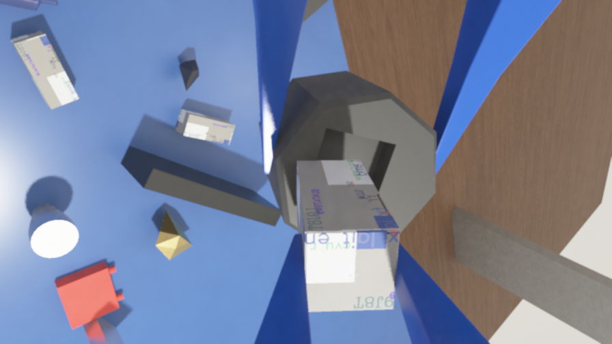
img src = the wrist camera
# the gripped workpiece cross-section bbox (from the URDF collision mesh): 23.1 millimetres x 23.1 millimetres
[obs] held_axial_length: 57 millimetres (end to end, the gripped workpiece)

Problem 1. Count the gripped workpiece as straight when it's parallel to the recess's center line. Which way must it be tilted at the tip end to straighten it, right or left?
left

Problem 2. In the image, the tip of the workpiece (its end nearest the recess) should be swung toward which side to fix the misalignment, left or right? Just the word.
left

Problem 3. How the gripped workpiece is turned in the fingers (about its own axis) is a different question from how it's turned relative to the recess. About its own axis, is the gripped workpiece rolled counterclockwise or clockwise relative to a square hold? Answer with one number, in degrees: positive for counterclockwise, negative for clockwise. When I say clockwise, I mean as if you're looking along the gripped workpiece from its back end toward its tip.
0
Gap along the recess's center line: 5 mm

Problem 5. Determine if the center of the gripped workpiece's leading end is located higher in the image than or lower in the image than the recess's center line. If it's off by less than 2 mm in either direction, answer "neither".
Lower

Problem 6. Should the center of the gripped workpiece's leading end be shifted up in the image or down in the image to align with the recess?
Up

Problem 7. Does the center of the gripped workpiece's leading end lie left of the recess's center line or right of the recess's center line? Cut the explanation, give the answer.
Left
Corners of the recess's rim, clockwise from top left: (326, 128), (396, 144), (371, 211), (304, 199)

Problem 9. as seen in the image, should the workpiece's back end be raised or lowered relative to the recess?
it should be lowered.
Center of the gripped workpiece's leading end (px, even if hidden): (327, 189)
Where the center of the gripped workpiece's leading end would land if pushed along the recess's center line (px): (324, 184)

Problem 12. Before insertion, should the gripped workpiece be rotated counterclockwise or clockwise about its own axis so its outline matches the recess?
Clockwise

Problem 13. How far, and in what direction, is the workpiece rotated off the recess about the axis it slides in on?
16 degrees counterclockwise
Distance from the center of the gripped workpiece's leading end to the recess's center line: 11 mm
